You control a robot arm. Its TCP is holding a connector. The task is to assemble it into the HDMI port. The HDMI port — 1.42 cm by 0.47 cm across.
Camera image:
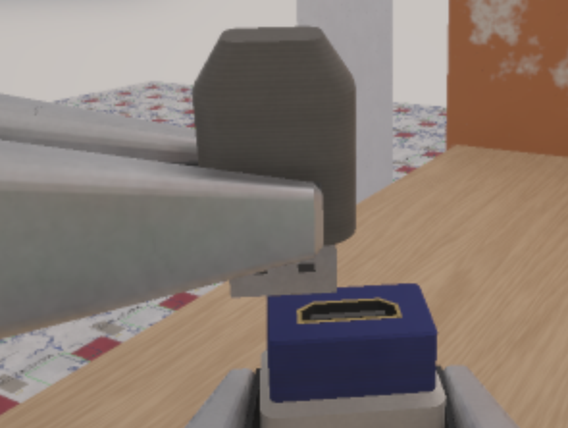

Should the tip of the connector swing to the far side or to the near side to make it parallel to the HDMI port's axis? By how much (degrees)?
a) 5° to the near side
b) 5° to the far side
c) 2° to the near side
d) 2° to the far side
a
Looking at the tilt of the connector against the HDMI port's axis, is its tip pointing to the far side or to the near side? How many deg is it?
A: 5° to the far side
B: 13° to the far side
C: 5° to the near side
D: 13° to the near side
A
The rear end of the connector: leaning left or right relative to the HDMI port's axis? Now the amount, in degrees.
0°
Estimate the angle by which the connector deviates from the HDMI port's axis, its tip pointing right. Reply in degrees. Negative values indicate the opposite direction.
0
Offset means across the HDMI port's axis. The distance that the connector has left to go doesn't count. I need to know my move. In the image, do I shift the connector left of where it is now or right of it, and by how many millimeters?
Right of it, 9.0 mm
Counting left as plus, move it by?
-9.0 mm
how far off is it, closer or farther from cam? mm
closer, 8.5 mm
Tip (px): (284, 286)
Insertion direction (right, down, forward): [0.01, 0.94, 0.34]
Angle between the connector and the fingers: 89°
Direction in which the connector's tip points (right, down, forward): [0.01, 0.91, 0.42]
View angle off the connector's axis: 56°
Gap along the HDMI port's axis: 9.1 mm
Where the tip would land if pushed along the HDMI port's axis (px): (286, 344)
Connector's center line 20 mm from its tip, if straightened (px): (277, 145)
